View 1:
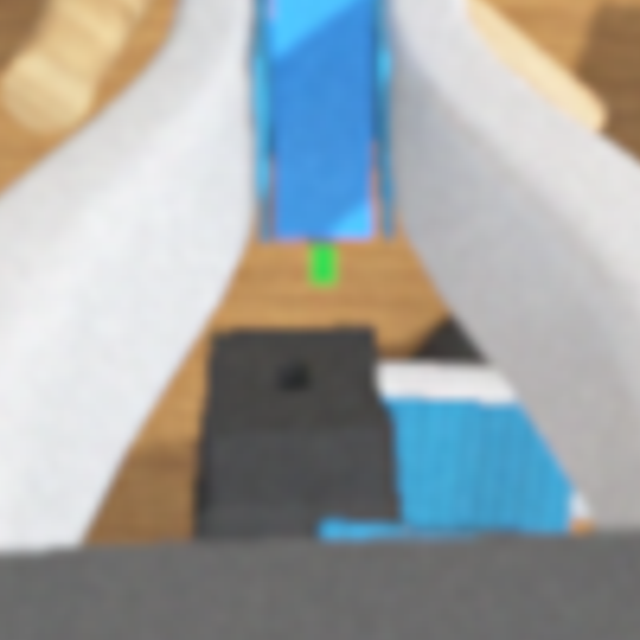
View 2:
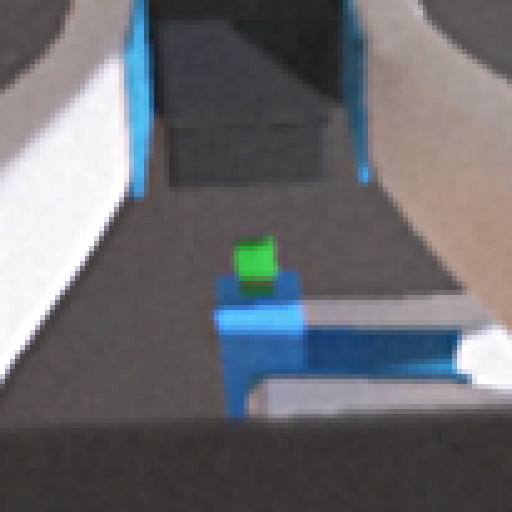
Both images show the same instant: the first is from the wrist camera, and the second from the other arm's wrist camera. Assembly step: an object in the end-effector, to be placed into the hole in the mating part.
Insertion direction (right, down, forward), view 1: [0.04, 0.93, 0.37]
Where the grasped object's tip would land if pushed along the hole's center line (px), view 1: [325, 375]
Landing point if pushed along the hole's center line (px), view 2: [250, 163]
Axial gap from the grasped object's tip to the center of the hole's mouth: 11.1 mm
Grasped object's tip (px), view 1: [322, 273]
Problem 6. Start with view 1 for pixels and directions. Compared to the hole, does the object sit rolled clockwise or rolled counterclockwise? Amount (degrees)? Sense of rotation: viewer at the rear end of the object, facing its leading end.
Can't tell exactly from this view: probably between 8.0° clockwise and 23.0° counterclockwise. I'd look again from closer, or from another side.
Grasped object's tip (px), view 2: [253, 243]
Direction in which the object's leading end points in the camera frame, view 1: [0.01, 0.92, 0.40]
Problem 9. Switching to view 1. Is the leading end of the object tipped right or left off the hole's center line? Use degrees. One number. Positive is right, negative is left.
-1.3
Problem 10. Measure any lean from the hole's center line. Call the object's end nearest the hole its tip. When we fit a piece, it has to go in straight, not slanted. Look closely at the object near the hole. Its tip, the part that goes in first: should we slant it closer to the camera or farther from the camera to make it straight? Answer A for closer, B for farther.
A
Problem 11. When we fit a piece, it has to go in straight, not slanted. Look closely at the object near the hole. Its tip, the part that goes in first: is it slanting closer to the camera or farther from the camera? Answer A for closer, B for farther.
B
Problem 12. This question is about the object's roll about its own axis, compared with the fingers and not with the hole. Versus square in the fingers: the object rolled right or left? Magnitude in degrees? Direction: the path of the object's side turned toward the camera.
Hard to tell from this view: somewhere between 8.0° left and 24.0° right. I'd look again from closer, or from another side.
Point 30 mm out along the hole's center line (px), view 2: [258, 354]
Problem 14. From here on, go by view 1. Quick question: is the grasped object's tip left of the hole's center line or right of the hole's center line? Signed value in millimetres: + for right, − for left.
+3.1
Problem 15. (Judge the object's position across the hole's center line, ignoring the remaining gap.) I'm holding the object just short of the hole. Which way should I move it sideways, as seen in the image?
Left.
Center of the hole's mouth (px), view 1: [292, 376]
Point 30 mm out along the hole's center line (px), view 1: [281, 90]
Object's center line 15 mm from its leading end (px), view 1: [320, 131]
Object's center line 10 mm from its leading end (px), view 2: [260, 311]
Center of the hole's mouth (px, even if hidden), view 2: [249, 151]
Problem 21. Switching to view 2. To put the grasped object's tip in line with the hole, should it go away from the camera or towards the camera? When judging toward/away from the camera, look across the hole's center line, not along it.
Away
